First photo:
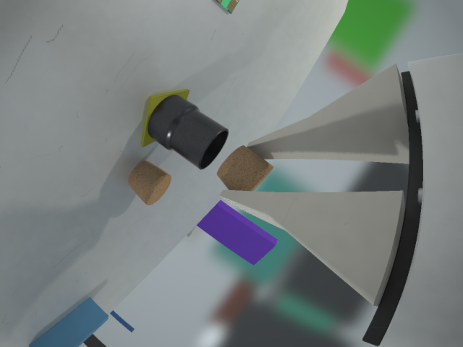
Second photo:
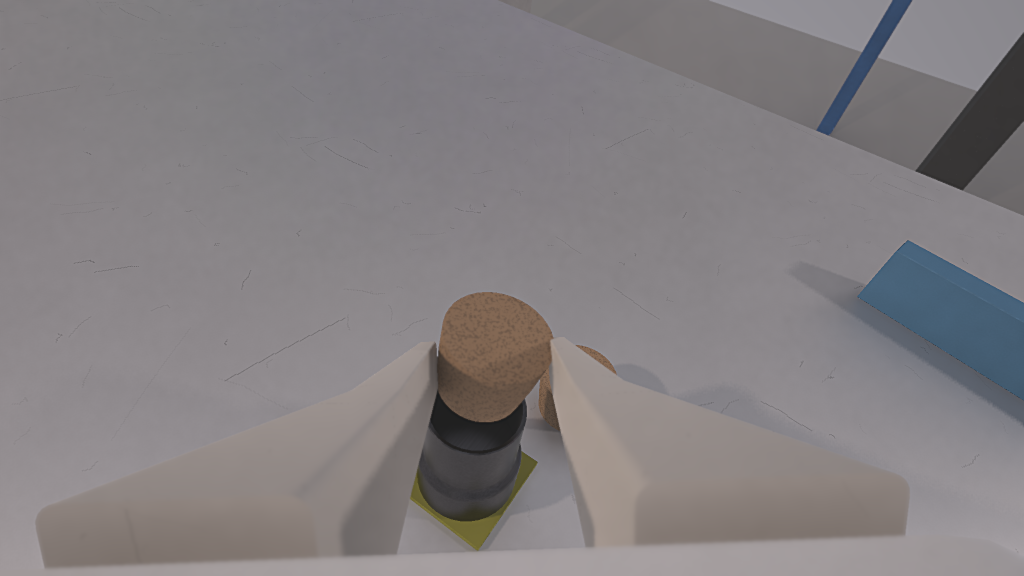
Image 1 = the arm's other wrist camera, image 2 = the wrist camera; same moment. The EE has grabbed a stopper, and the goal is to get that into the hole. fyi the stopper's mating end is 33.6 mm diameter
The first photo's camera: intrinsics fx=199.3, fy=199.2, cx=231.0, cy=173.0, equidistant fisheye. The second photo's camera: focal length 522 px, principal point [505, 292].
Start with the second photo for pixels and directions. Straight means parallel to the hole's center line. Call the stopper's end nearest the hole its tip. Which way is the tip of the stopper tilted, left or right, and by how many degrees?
Left, 8.6 degrees

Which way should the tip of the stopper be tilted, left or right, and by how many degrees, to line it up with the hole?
Right, 8.6 degrees

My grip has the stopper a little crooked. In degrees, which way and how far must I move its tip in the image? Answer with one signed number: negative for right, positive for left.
-8.6°
